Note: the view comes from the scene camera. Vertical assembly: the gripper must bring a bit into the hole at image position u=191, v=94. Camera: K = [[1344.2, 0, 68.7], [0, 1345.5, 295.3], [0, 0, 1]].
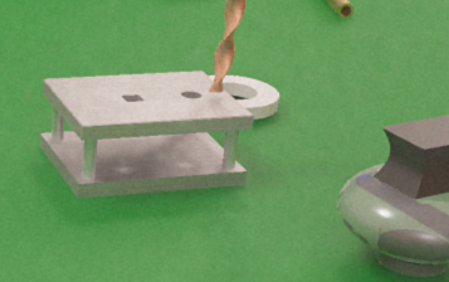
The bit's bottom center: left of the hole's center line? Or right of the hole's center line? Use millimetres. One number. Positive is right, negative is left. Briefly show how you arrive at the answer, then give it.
Bottom at (215, 91), hole at (191, 94)
Gap along the axis ≈ 2.8 mm
Pushed straight in, it lands at (215, 98)
Its miss has a component of 23.9 px right
Scale that way ≈ 2.54 px/mm
Offset = 23.9 / 2.54 = 9.4 mm
So: 9.4
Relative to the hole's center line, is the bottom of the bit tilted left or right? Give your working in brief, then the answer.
Bottom at (215, 91)
30 mm back along its center line: (232, 16)
If it were straight, that would be at (224, 16)
The difference has a component of 8.6 px right
At about 2.62 px/mm, that's 8.6 / 2.62 = 3.3 mm
Its upper end leans asin(3.3 / 30) = 6° that way, so its bottom points left
So: left
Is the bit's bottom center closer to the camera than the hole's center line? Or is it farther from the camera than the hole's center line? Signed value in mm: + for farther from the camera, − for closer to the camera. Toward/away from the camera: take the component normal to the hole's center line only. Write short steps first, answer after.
Bottom at (215, 91), hole at (191, 94)
Gap along the axis ≈ 2.8 mm
Pushed straight in, it lands at (215, 98)
Its miss has a component of 0.8 px closer to the camera
Scale that way ≈ 0.86 px/mm
Offset = 0.8 / 0.86 = 0.9 mm
So: -0.9
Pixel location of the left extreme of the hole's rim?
(180, 93)
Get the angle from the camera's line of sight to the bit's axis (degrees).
74
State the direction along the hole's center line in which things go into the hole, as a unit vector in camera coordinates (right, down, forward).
[-0.05, 0.88, 0.48]
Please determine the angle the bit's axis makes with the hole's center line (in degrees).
7
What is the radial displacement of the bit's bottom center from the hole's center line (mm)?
9.4
